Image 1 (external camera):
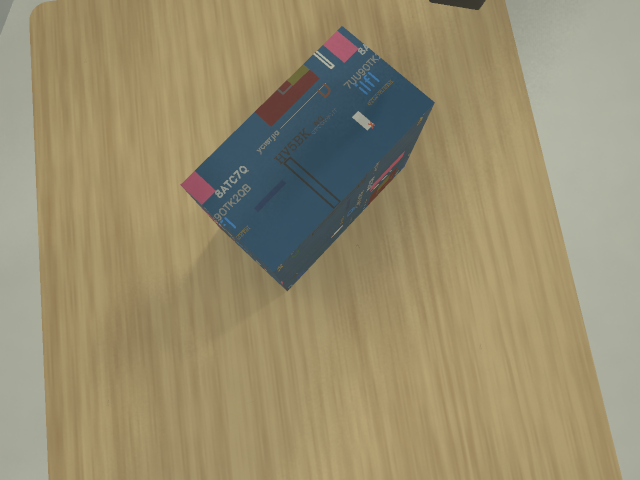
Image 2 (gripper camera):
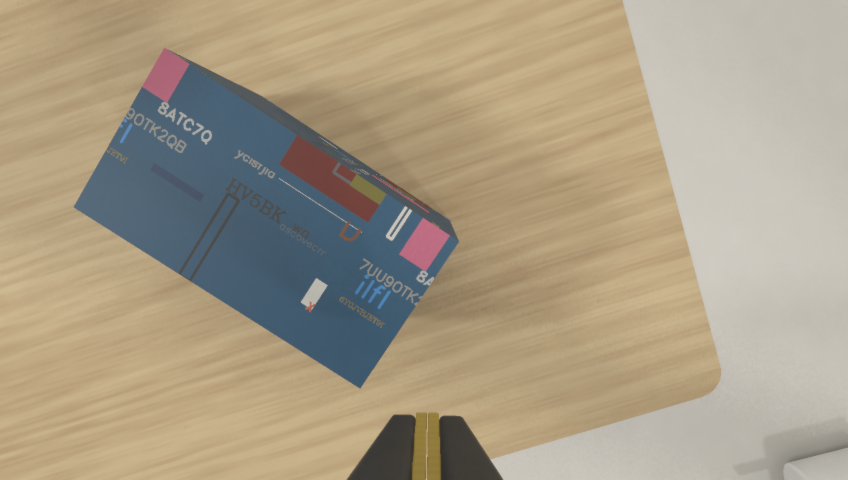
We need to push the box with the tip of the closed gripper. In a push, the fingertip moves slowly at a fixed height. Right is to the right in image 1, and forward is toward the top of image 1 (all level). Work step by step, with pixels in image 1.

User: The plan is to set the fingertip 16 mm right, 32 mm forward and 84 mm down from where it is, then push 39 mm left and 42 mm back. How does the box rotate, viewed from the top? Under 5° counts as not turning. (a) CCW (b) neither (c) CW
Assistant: Center of mass: (311, 174)
Path: (440, 47) to (361, 128)
The line of the push goes through the center of mass.
That leaves almost no lever to turn it.
Answer: b
